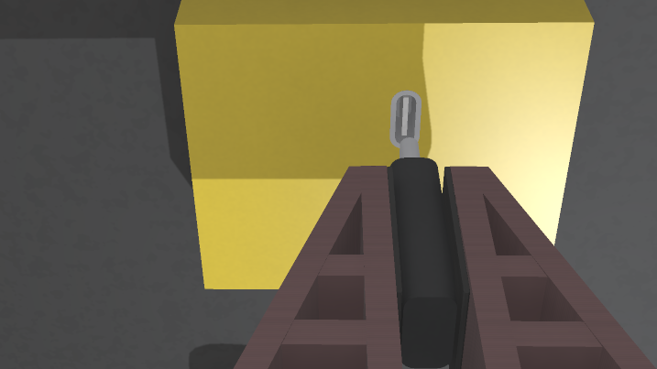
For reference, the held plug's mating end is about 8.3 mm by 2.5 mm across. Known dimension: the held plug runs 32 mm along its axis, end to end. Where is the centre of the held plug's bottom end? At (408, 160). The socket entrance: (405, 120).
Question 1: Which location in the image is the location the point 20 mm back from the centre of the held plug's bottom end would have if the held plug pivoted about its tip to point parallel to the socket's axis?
(418, 259)
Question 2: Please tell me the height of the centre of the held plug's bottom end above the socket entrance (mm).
7
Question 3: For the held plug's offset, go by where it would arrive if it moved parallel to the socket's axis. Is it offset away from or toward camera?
Away
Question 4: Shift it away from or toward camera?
Toward
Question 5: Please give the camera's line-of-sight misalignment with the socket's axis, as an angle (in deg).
34
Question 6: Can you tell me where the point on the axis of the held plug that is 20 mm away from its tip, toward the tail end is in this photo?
(419, 259)
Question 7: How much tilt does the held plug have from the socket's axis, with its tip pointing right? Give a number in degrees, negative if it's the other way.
0
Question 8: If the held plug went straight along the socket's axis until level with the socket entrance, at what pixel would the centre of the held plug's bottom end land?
(405, 131)
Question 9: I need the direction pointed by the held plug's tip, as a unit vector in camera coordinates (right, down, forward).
[0.03, -0.58, 0.81]
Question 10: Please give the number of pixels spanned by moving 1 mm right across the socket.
7.0
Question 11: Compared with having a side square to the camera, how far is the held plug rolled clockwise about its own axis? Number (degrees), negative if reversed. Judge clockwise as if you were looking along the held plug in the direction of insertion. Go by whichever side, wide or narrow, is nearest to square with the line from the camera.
+8
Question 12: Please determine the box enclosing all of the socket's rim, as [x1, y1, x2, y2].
[394, 95, 416, 144]
